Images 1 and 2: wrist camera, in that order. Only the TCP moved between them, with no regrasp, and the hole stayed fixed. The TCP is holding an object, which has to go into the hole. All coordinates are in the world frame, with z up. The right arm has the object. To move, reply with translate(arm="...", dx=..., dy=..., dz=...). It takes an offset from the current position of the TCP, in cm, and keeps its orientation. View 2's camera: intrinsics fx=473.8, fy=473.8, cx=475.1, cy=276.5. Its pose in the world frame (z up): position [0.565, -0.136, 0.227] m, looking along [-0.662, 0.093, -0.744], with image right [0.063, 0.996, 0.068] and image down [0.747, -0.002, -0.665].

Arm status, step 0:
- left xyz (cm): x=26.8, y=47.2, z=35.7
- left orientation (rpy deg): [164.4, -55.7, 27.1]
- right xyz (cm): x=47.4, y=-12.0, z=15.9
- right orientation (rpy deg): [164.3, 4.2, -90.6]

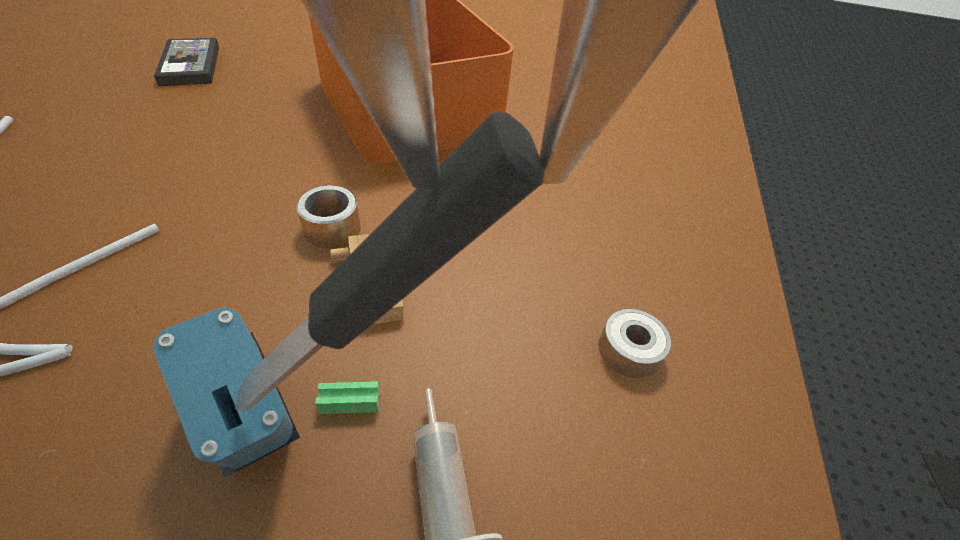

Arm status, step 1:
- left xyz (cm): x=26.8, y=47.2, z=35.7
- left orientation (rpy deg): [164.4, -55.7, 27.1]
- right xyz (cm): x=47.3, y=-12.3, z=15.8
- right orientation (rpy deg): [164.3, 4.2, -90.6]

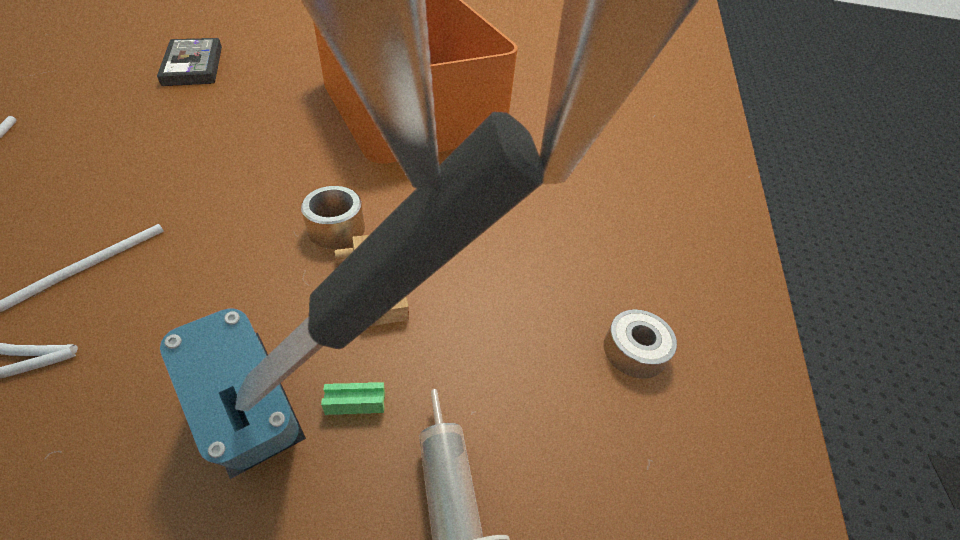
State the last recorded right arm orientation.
[164.3, 4.2, -90.6]
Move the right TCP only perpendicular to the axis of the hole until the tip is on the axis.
translate(arm="right", dx=0.1, dy=-0.3, dz=0.0)
